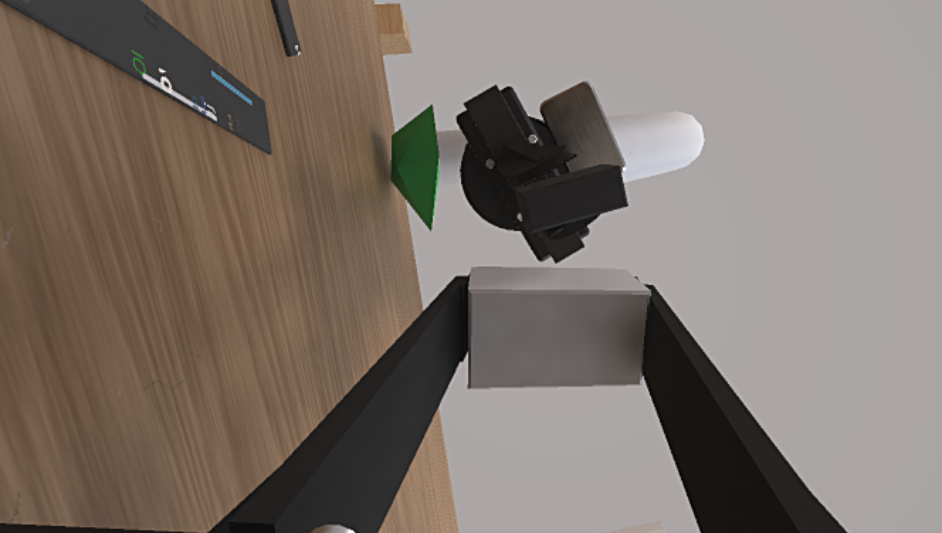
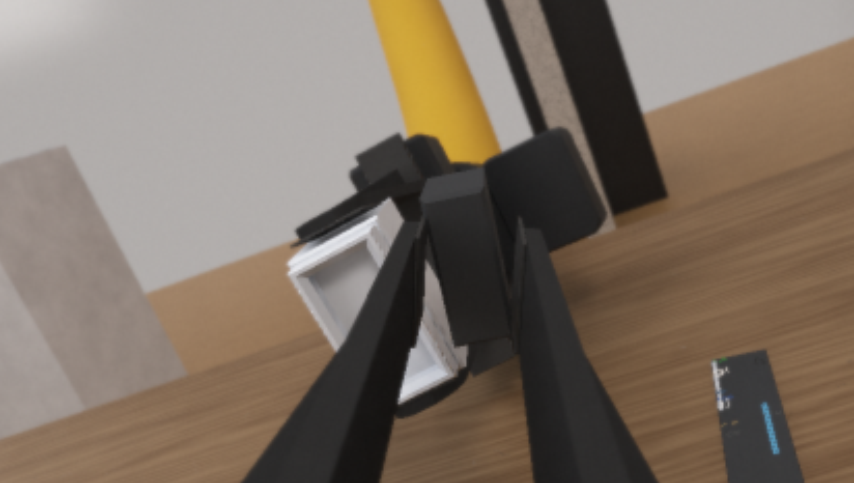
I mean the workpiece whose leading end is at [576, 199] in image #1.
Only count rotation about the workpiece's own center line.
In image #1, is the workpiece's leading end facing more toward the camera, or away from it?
toward
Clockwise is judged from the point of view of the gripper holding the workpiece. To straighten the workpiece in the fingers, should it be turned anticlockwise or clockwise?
clockwise
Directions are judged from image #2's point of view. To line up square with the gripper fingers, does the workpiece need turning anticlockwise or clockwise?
clockwise
